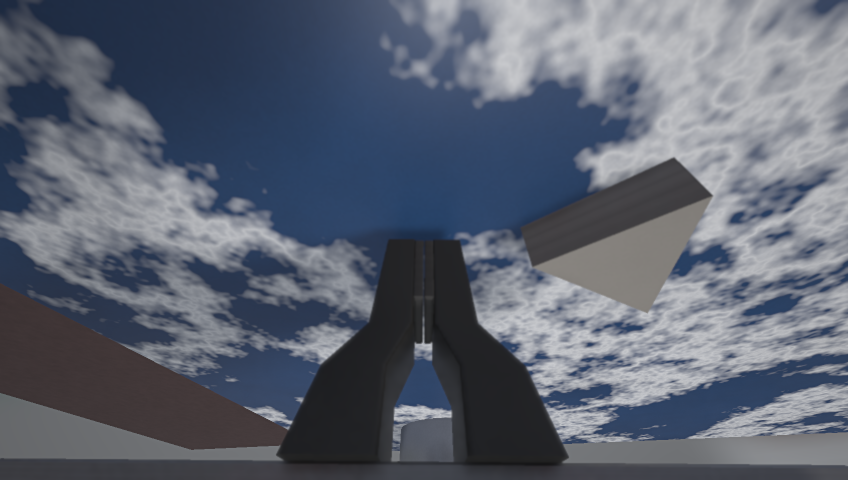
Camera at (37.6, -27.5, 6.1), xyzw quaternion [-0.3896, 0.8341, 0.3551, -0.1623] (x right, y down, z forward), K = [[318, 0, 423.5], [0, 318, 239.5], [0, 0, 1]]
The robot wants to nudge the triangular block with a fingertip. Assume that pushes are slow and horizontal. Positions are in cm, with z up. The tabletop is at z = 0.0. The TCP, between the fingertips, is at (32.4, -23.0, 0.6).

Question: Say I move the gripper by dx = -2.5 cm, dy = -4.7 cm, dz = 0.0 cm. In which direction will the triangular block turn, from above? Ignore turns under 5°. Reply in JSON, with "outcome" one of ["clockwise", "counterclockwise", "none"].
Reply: {"outcome": "clockwise"}

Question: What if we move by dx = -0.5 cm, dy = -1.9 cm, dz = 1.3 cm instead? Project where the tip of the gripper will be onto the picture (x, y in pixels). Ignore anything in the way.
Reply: (499, 286)
